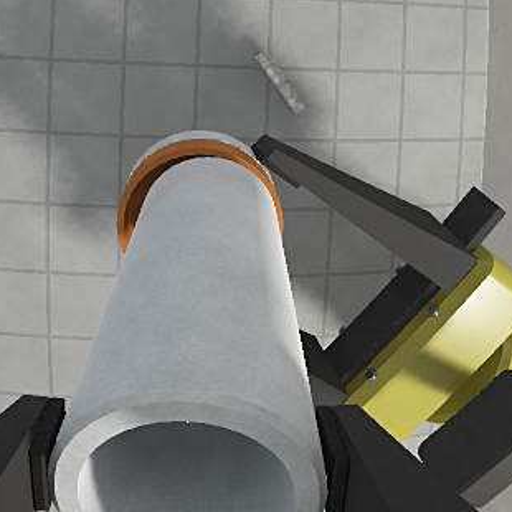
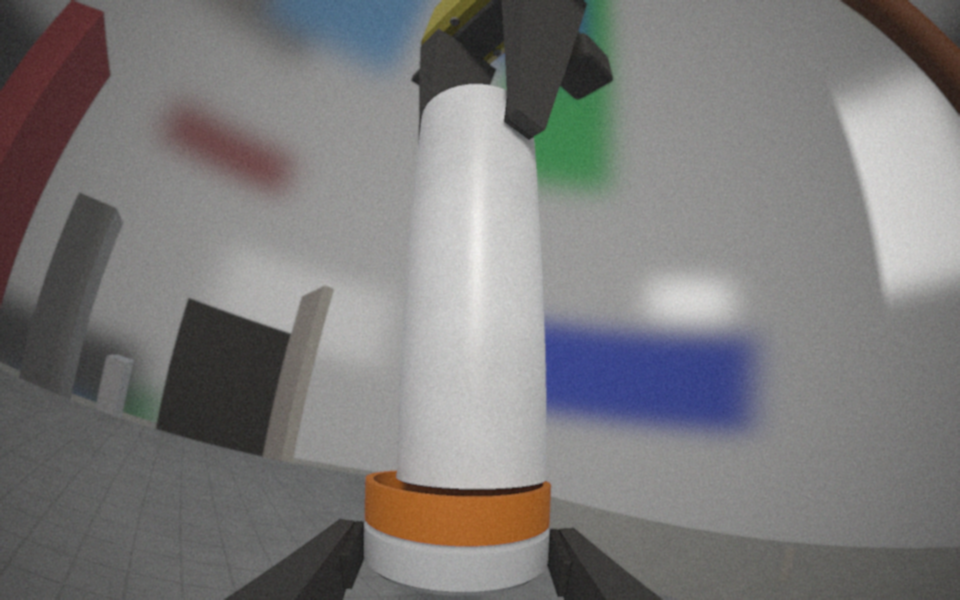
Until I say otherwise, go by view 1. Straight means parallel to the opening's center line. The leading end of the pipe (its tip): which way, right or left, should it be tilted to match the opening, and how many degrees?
Left, 2.2°

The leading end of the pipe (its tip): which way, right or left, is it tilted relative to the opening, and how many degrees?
Right, 2.2°

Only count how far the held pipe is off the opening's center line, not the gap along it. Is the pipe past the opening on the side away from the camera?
No

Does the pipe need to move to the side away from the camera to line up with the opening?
Yes

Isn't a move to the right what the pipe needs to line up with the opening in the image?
No
